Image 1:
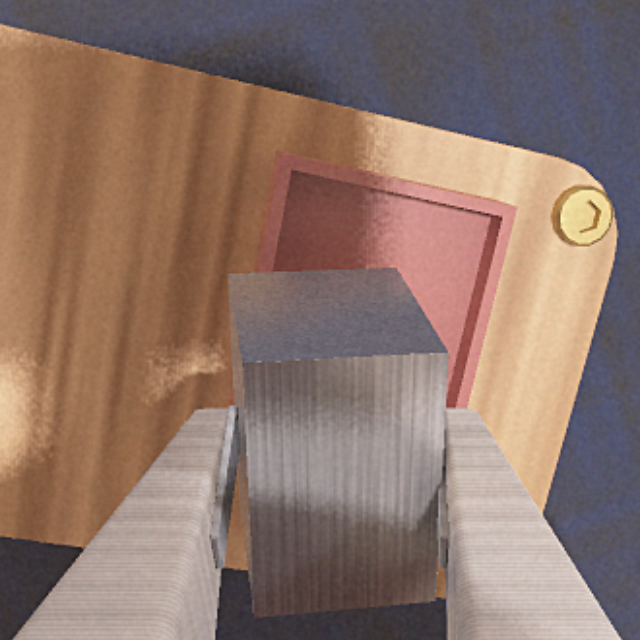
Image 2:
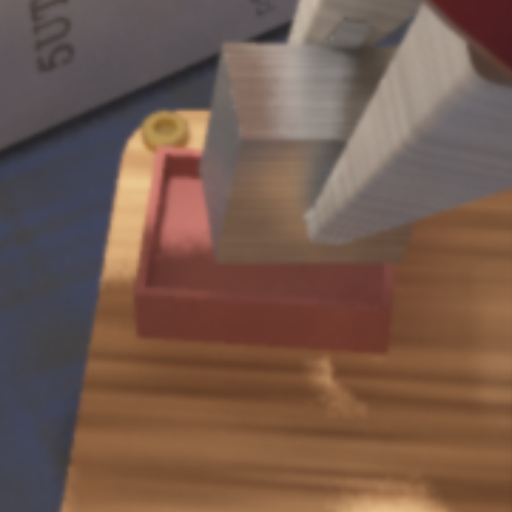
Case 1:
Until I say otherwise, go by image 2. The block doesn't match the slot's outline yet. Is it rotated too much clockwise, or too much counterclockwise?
It's rotated too much counterclockwise.
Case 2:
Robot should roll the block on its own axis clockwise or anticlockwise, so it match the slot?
clockwise
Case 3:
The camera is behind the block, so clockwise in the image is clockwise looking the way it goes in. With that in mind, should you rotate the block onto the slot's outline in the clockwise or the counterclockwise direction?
Rotate it in the clockwise direction.
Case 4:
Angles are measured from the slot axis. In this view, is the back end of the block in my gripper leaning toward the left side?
No
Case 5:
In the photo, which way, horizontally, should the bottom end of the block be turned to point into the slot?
Right
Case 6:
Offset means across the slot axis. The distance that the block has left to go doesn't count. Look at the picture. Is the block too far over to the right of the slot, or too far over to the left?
right
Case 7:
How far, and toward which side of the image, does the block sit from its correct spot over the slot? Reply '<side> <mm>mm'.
right 3.7mm
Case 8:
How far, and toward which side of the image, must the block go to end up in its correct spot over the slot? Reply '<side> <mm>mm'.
left 3.7mm
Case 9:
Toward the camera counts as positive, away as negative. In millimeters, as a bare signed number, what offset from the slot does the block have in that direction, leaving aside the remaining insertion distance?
6.1
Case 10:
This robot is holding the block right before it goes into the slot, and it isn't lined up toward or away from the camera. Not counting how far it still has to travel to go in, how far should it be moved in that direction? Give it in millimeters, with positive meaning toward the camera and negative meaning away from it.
-6.1 mm
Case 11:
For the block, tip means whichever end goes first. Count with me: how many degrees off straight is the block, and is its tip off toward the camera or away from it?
3 degrees, toward the camera.
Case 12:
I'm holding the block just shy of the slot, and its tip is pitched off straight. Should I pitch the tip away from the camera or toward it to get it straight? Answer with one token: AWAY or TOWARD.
AWAY
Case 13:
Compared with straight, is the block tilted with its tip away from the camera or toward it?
It's tilted with its tip toward the camera.
